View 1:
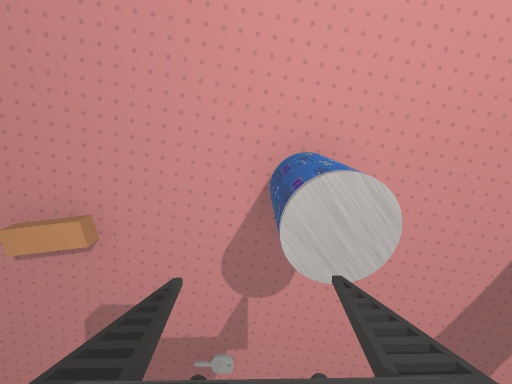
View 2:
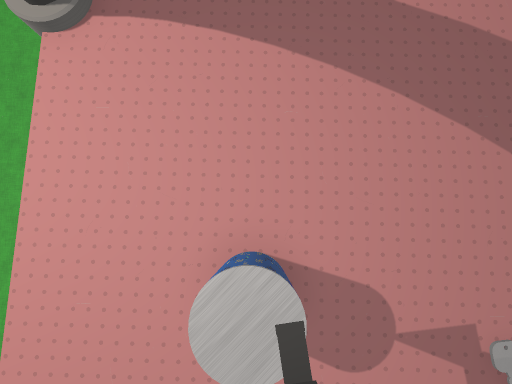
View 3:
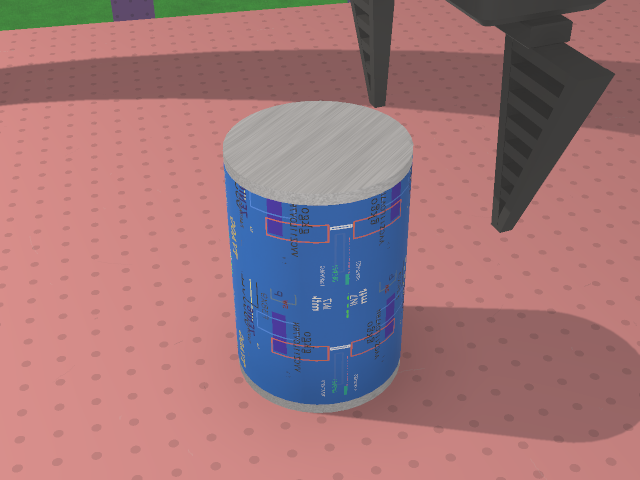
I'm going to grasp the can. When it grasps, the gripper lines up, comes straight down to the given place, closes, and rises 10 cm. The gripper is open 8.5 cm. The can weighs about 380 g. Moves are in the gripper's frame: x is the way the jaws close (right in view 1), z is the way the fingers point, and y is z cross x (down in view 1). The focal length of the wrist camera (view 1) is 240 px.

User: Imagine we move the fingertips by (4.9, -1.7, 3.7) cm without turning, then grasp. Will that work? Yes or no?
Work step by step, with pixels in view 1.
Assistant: Open fingertips: (265, 226) and (387, 224)
Their height above the table: 8.9 cm
Way in: clear.
The fingers overlap it by 2.1 cm from their tips.
Width at the pads: 7.3 cm
Once gripped, the pads press on it head-on.
Weight: about 380 g
Center of mass: (317, 203), 0.5 cm horizontally from the middle of where it's gripped
The pads can hold that.
Answer: Yes

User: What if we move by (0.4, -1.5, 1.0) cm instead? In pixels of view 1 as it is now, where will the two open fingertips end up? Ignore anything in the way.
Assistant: (192, 248) and (335, 246)

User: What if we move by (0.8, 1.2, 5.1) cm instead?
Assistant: (212, 253) and (320, 252)

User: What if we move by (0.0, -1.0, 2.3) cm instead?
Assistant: (191, 245) and (322, 243)

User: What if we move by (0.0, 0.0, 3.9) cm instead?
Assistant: (198, 247) and (315, 245)
